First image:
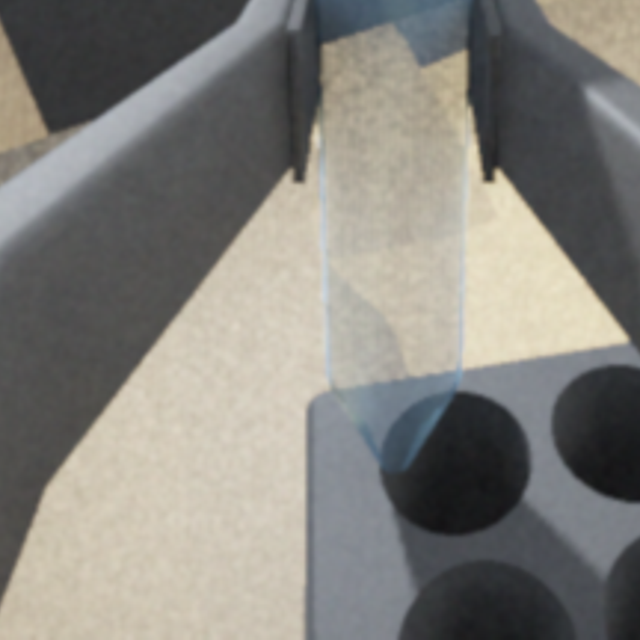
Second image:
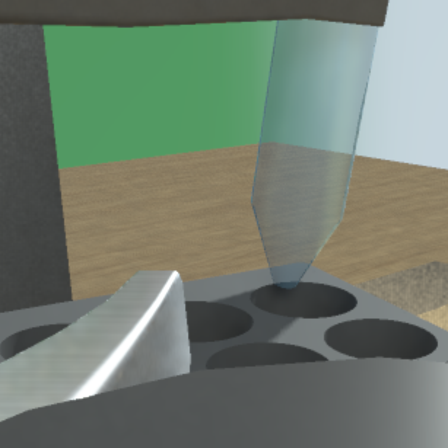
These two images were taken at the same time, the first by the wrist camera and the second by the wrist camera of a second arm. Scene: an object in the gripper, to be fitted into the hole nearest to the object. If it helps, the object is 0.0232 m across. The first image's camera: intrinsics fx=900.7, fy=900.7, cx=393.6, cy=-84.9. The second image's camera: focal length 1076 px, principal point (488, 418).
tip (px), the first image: (394, 458)
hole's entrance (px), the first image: (454, 457)
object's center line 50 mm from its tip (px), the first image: (394, 218)
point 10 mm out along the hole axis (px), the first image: (449, 418)
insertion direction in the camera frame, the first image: [0.12, 0.92, 0.38]
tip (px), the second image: (284, 283)
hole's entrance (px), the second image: (304, 299)
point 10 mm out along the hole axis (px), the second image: (305, 261)
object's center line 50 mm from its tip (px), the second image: (316, 93)
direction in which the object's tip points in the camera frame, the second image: [-0.24, 0.86, 0.46]
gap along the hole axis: 1 mm
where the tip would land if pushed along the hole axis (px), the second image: (284, 285)
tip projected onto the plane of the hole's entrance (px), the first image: (394, 460)
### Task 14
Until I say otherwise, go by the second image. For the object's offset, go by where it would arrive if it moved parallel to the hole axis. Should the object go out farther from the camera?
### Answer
No
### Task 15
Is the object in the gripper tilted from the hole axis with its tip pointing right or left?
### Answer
left
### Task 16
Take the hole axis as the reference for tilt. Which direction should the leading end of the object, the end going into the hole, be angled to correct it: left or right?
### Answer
right
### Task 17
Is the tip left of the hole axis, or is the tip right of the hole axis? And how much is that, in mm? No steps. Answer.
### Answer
left, 5 mm
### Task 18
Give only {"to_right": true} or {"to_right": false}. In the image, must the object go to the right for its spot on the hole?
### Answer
{"to_right": true}
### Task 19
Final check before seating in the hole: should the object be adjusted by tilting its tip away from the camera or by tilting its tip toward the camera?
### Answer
It should be adjusted by tilting its tip 3° toward the camera.
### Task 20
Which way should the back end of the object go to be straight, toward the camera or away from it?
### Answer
Away from the camera, by 3°.
